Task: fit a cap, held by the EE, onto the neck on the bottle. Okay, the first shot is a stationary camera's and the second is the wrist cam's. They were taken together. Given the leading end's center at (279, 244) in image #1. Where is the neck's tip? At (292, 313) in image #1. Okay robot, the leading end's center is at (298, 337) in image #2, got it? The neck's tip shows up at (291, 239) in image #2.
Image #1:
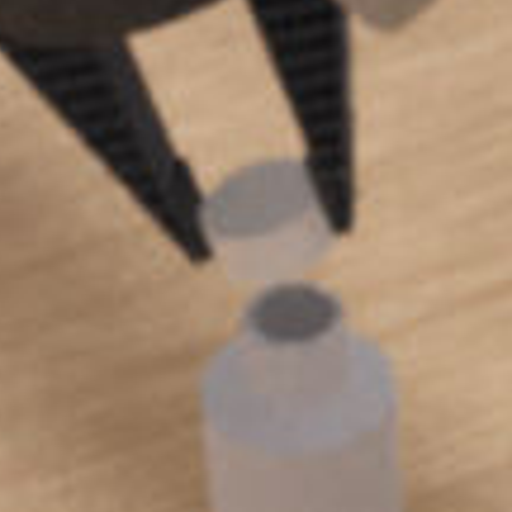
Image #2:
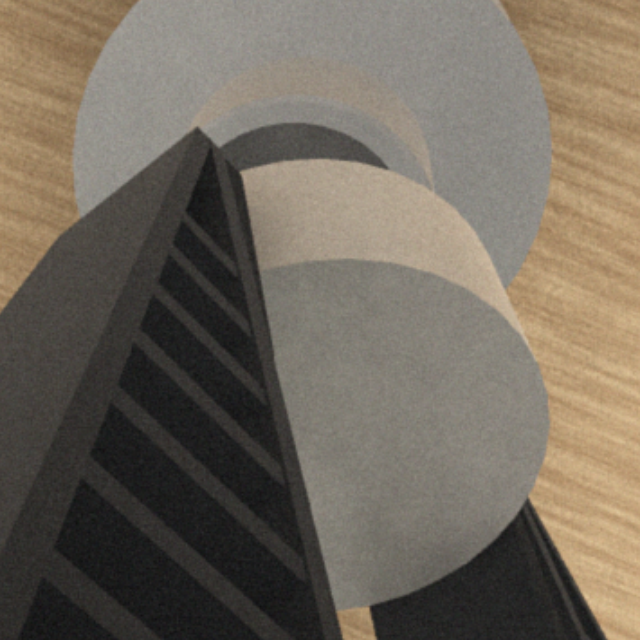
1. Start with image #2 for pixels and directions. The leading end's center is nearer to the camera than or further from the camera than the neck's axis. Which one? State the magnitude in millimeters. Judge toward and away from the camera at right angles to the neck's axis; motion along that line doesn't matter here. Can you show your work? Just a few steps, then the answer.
Image #2: leading end at (298, 337), neck at (291, 239)
Image #1: leading end at (279, 244), neck at (292, 313)
Let g be the gap along the axis, d the offset away from image #2's camera, and s the offset to the right in image #2
s ≈ 1.9 mm
In image #2 it looks 7.4 mm out along the axis: 0.3 g + 0.95 d - 0.02 s = 7.4
In image #1 it looks 17.0 mm out along the axis: 0.76 g + 0.52 d - 0.38 s = 17.0
Solving: g = 22.9 mm, d = 0.6 mm
Answer: Further, 0.6 mm
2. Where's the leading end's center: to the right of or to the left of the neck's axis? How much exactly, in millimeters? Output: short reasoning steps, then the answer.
Leading end at (298, 337), neck at (291, 239)
Gap along the axis ≈ 22.9 mm
Pushed straight on, it lands at (310, 249)
Its miss has a component of 20.5 px to the right
Scale that way ≈ 10.95 px/mm
Offset = 20.5 / 10.95 = 1.9 mm
Answer: Right, 1.9 mm
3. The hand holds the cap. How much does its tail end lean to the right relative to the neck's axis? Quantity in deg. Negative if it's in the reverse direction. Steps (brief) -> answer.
Leading end at (298, 337)
10 mm back along its center line: (314, 413)
If it were straight, that would be at (291, 388)
The difference has a component of 26.9 px to the right
At about 14.16 px/mm, that's 26.9 / 14.16 = 1.9 mm
Its tail end leans asin(1.9 / 10) = 11° that way, so its leading end points to the left
Answer: 11
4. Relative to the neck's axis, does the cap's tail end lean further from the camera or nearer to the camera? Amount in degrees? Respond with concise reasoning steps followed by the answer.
Leading end at (298, 337)
10 mm back along its center line: (314, 413)
If it were straight, that would be at (291, 388)
The difference has a component of 23.7 px further from the camera
At about 12.81 px/mm, that's 23.7 / 12.81 = 1.9 mm
Its tail end leans asin(1.9 / 10) = 11° that way, so its leading end points nearer to the camera
Answer: Further, 11°
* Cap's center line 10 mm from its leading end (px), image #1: (266, 212)
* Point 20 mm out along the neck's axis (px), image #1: (288, 251)
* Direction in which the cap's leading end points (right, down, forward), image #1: [0.28, 0.69, 0.66]
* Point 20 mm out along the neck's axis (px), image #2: (277, 313)
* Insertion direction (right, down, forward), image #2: [0.21, -0.40, 0.89]
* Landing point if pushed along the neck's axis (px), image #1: (285, 316)
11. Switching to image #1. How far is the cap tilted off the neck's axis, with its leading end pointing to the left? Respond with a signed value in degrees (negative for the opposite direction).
-15
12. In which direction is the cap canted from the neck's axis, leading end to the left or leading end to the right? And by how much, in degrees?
Right, 15°
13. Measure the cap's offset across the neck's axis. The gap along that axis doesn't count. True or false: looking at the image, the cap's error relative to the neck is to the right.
False
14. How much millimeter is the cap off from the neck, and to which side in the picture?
1.9 mm to the left
